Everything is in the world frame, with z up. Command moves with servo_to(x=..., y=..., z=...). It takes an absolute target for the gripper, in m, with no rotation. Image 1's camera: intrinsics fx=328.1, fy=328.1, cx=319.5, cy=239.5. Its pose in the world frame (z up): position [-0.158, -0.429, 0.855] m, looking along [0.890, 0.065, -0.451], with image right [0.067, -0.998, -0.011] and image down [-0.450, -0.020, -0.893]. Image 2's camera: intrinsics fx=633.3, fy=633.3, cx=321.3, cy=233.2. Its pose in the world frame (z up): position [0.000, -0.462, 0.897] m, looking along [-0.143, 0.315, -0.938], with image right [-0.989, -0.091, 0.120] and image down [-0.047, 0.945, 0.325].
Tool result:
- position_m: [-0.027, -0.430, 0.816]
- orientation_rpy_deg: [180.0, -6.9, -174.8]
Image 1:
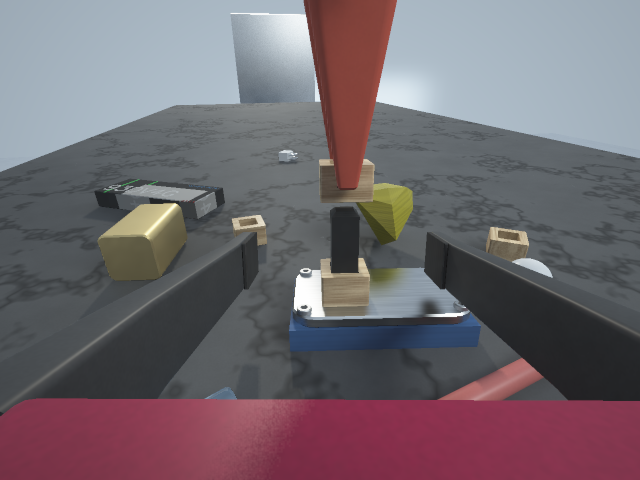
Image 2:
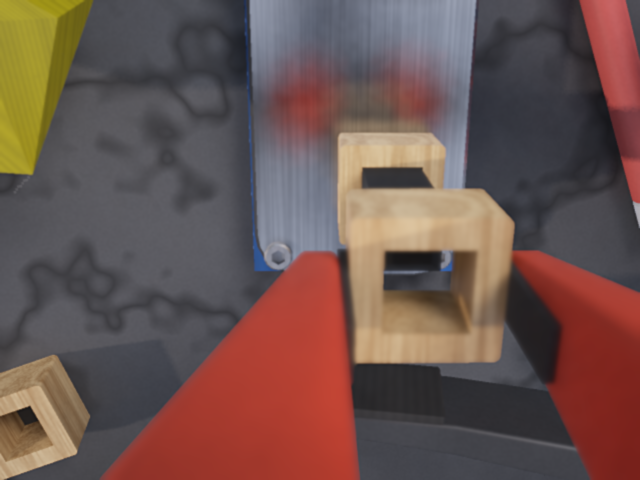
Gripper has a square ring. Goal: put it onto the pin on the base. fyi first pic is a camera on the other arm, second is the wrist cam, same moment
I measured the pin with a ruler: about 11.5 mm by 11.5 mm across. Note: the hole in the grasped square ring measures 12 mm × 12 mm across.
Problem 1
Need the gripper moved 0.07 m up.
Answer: servo_to(x=-0.027, y=-0.430, z=0.886)
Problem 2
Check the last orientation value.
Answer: [180.0, -6.9, -174.8]
